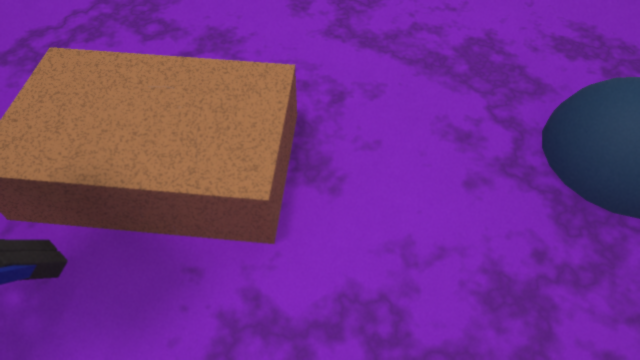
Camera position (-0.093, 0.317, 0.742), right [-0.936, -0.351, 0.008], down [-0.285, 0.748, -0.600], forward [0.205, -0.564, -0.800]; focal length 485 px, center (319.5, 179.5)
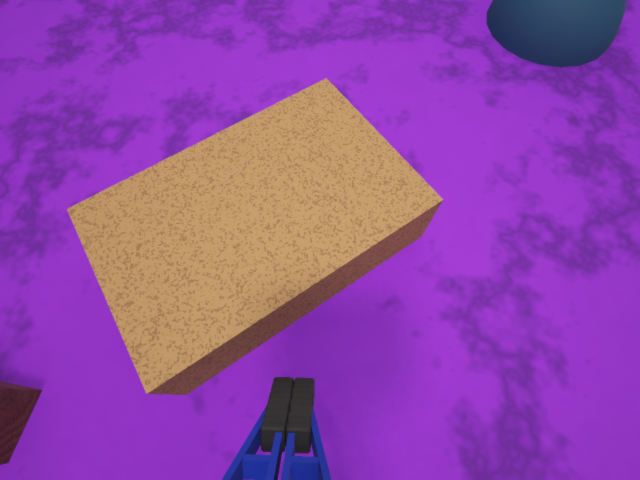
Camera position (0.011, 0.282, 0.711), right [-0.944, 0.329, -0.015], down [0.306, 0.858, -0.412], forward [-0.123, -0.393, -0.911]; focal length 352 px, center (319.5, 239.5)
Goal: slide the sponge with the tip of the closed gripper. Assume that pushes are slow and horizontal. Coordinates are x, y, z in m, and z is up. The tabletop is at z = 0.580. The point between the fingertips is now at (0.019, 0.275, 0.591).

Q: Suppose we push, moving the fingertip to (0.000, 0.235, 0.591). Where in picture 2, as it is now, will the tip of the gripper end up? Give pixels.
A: (313, 256)

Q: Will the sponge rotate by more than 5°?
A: Yes

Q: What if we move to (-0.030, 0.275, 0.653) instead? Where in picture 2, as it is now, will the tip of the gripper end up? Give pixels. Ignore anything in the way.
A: (539, 273)
